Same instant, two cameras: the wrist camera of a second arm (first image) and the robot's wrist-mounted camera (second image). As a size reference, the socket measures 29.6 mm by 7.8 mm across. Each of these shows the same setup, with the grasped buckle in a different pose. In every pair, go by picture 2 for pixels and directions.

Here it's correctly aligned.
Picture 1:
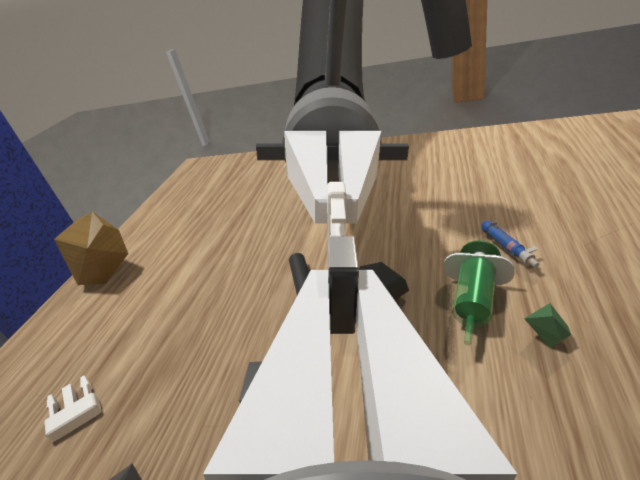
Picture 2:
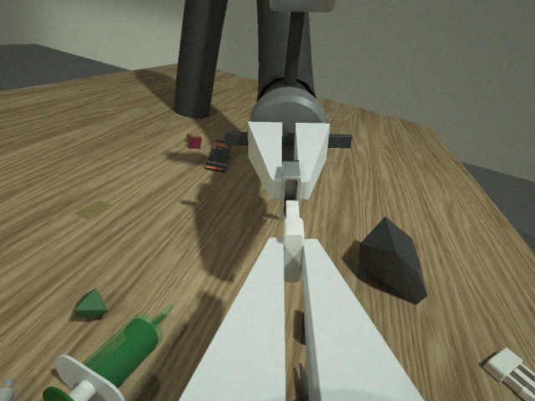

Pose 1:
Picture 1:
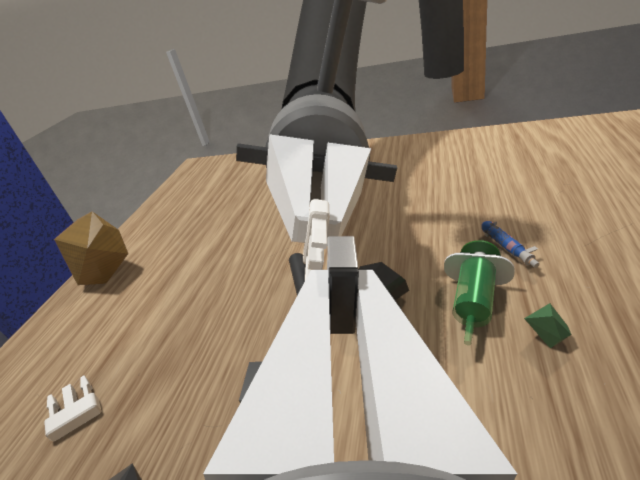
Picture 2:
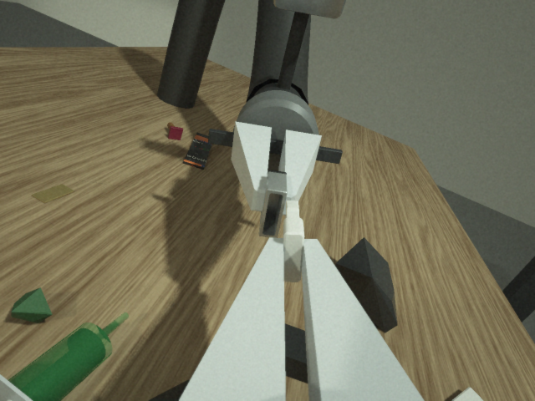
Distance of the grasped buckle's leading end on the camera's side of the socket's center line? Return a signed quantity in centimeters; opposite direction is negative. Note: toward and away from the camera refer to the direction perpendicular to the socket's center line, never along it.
-0.22
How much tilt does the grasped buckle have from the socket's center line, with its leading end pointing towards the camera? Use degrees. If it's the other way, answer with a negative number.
0
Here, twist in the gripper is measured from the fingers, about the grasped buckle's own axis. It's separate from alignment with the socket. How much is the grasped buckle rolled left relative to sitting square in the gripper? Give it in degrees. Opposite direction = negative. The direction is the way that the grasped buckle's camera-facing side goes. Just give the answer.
0
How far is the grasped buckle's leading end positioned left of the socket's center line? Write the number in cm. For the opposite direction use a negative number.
-1.10
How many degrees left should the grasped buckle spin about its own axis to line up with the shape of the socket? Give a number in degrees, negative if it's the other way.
-8
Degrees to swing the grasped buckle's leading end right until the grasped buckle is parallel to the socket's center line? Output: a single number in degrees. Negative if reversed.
0
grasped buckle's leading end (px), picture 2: (291, 219)
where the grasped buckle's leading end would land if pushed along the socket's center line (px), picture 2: (291, 218)

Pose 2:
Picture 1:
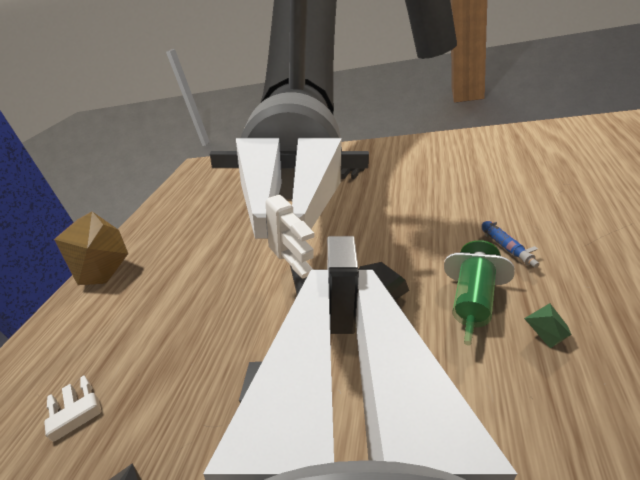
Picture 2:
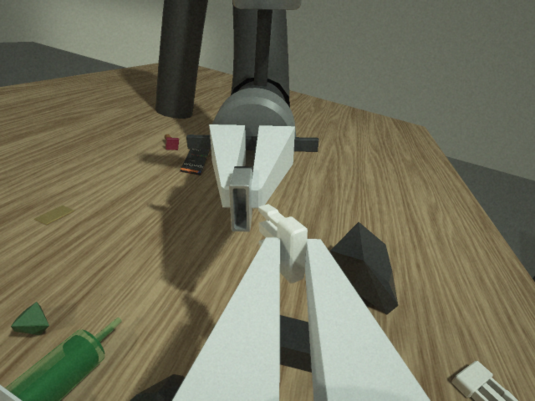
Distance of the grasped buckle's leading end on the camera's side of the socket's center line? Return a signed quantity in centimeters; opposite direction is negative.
-0.05
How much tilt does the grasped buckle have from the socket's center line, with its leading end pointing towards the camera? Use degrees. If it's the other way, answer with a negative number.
-8
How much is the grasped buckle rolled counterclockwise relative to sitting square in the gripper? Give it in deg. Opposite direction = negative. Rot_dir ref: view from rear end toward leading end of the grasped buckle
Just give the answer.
1
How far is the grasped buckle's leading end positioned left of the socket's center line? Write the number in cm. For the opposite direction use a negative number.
-1.52
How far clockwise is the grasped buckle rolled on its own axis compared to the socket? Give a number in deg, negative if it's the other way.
0
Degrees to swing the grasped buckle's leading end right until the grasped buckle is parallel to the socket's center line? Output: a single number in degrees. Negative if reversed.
32
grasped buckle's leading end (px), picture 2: (263, 224)
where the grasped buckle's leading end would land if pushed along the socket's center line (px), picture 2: (264, 213)
